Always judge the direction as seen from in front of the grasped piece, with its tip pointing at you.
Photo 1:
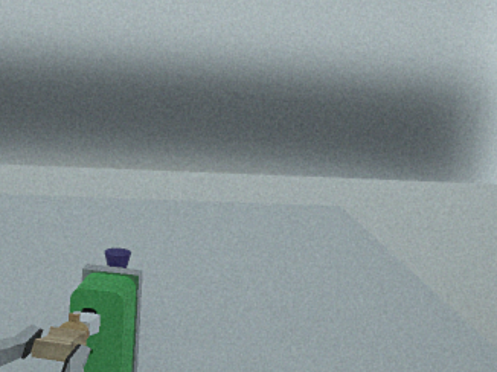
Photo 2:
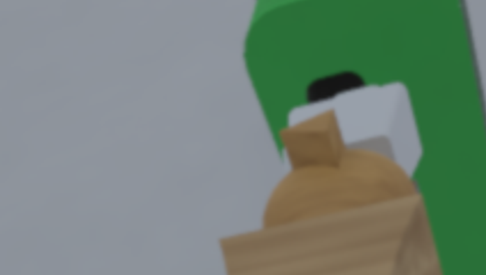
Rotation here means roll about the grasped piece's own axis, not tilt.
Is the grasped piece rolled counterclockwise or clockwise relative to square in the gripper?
clockwise
